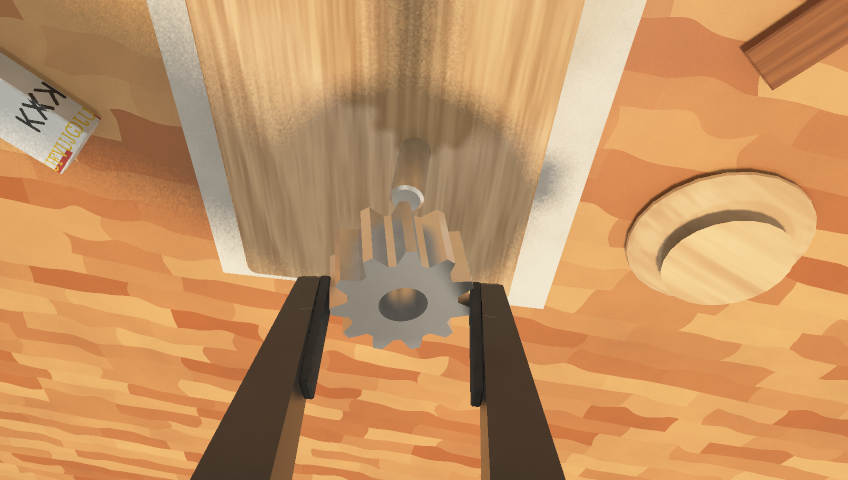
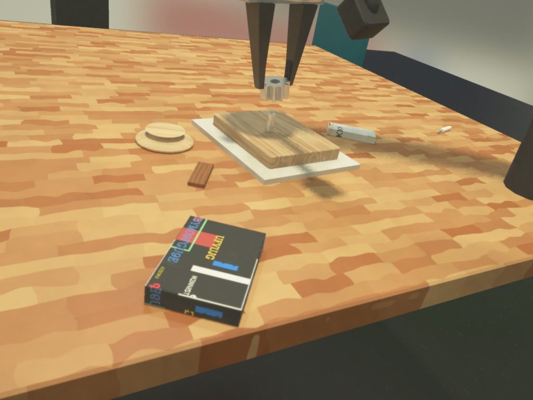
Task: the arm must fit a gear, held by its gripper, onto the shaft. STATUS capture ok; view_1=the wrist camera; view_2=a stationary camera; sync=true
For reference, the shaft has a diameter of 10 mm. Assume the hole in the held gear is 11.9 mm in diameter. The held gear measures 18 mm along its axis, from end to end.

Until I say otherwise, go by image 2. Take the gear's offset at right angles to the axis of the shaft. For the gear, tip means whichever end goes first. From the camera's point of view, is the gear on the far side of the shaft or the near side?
The far side
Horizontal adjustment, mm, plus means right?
0.7 mm
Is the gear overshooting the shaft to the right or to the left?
left
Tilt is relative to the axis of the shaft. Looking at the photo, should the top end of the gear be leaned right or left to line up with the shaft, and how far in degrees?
Right, 7°
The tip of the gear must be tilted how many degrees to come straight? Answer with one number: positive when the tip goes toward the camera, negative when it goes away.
+10°
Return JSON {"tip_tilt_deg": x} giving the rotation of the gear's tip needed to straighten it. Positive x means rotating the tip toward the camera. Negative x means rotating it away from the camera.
{"tip_tilt_deg": 10}
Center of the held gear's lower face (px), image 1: (397, 253)
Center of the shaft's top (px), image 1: (406, 200)
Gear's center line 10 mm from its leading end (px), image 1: (400, 281)
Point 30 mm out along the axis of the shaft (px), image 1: (391, 279)
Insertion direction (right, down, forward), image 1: [0.10, -0.70, 0.71]
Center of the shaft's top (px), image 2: (272, 112)
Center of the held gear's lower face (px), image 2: (274, 95)
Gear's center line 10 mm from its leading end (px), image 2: (274, 87)
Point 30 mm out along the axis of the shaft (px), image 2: (276, 87)
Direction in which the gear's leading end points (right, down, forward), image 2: [-0.02, 0.78, 0.63]
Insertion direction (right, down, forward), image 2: [-0.16, 0.86, 0.49]
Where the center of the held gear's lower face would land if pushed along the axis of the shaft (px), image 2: (271, 111)
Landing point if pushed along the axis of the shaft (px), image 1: (406, 203)
